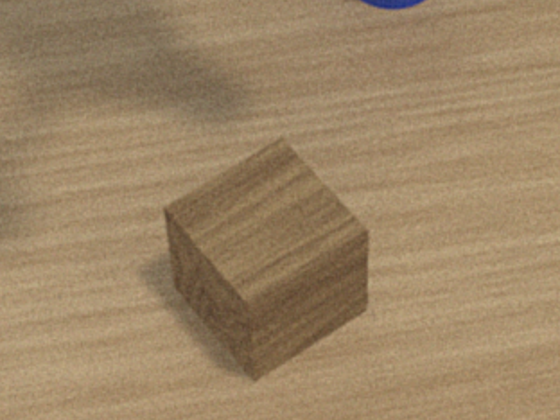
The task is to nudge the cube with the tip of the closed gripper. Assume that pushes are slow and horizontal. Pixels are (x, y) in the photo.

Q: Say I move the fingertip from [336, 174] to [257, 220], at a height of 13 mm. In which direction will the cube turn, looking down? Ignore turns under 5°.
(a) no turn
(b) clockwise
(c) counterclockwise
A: c
